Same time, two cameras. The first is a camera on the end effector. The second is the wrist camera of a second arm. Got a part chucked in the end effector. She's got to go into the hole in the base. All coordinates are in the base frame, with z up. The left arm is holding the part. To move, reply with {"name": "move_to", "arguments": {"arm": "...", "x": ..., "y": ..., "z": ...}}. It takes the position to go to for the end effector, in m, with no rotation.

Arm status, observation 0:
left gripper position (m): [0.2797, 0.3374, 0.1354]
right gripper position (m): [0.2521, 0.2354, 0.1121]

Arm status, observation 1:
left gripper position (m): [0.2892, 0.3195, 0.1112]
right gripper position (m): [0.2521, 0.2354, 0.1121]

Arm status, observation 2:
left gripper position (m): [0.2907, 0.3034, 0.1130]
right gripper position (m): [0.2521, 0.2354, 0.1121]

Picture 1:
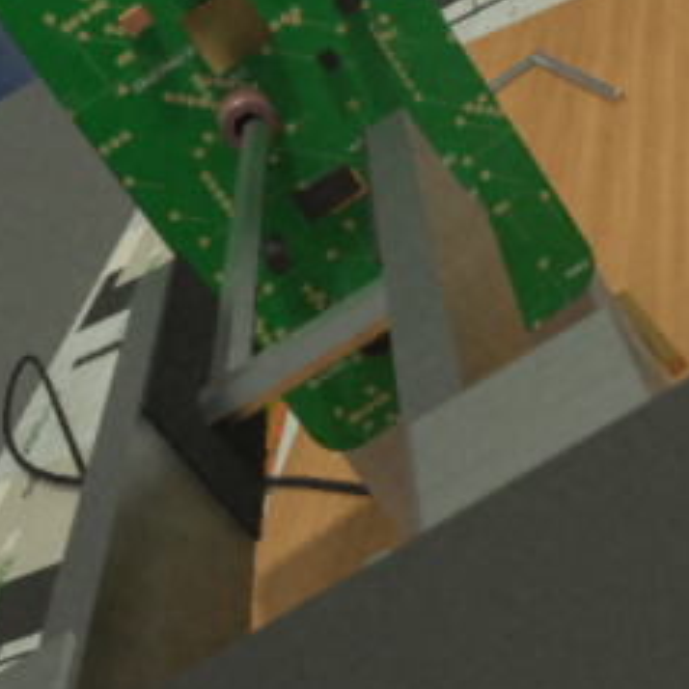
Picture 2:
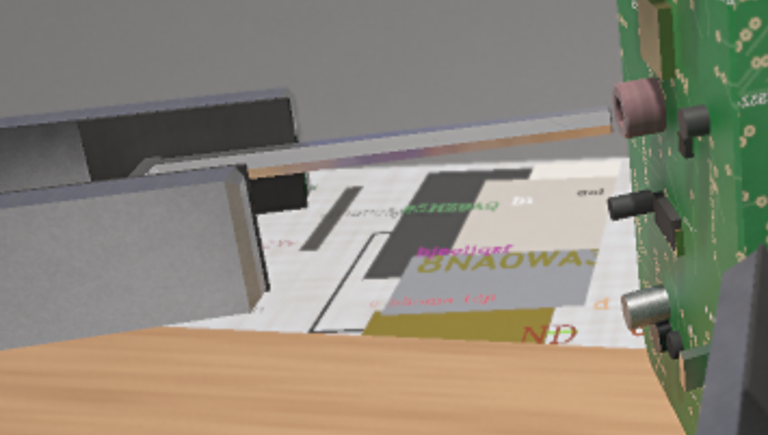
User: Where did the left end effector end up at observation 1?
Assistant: [0.2892, 0.3195, 0.1112]
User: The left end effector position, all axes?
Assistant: [0.2907, 0.3034, 0.1130]
